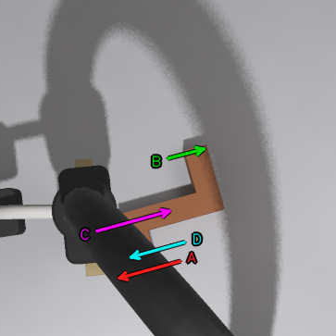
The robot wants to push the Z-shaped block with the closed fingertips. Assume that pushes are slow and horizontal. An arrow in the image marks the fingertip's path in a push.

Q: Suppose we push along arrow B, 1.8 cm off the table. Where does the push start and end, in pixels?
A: From [168, 158] to [203, 149]

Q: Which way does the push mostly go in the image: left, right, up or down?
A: right

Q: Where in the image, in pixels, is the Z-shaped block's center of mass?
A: [171, 212]

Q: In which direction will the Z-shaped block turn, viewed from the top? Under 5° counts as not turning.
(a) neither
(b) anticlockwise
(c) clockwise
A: c
